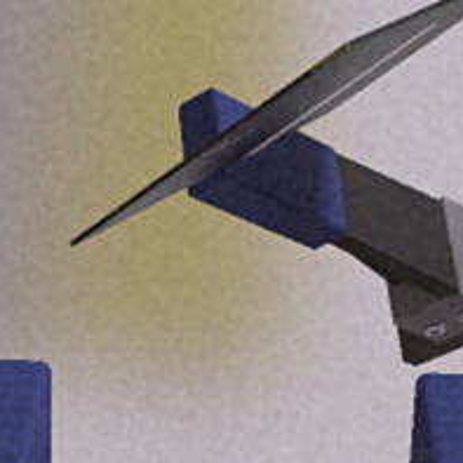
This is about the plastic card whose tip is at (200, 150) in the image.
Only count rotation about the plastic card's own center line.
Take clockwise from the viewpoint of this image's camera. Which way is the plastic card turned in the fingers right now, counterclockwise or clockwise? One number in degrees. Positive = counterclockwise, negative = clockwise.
7
